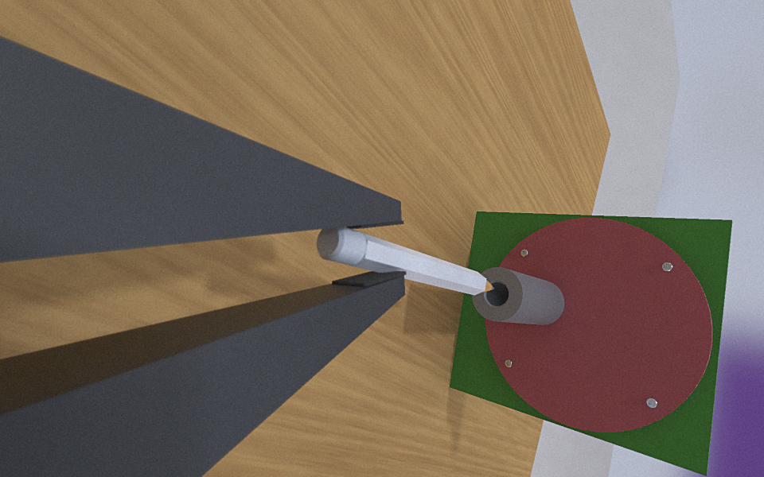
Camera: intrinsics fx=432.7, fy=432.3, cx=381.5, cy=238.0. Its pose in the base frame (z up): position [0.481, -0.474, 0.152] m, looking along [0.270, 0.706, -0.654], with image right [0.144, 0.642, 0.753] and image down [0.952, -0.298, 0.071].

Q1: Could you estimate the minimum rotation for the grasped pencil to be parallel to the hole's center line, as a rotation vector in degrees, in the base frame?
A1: [2, -1, 2]

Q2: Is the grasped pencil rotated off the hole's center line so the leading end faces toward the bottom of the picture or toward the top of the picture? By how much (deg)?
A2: Down, 2°

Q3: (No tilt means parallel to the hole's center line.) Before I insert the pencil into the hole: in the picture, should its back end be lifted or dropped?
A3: Dropped

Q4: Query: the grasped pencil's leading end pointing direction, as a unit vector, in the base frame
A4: [0.49, 0.87, -0.05]

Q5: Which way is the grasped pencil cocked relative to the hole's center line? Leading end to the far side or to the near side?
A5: Far side

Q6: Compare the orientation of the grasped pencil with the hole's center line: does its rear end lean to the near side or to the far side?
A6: Near side
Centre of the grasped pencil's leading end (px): [493, 288]
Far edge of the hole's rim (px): [485, 291]
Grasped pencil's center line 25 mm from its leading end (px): [470, 281]
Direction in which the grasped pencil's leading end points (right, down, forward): [0.60, 0.20, 0.78]
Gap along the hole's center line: 0.63 cm
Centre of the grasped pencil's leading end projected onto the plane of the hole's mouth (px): [498, 289]
